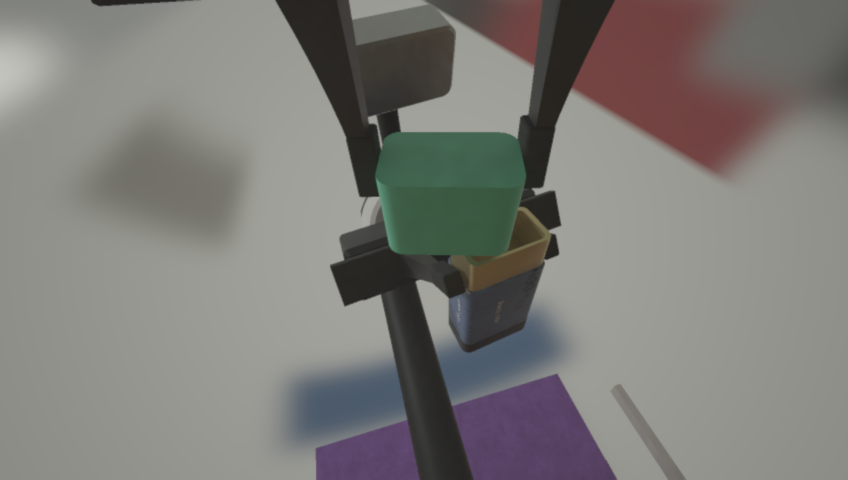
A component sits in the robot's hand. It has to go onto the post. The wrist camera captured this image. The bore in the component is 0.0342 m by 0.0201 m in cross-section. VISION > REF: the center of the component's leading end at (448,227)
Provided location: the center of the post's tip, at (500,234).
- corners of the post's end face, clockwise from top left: (448,231), (524,205), (554,237), (472,268)
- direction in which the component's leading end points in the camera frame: [0.02, 0.63, 0.77]
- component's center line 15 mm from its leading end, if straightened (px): (448,190)
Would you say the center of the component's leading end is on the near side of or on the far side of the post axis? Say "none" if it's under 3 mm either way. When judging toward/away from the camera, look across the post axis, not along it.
near side
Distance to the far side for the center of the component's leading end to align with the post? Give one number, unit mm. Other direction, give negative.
9.3
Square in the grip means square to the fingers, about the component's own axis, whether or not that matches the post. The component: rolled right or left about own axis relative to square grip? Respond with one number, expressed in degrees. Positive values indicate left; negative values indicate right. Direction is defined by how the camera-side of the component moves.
4
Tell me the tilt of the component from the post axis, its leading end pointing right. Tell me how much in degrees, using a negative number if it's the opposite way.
-1
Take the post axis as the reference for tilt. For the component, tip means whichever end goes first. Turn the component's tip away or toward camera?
toward
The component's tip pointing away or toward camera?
away
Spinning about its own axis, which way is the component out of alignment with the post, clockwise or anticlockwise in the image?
It's out clockwise.
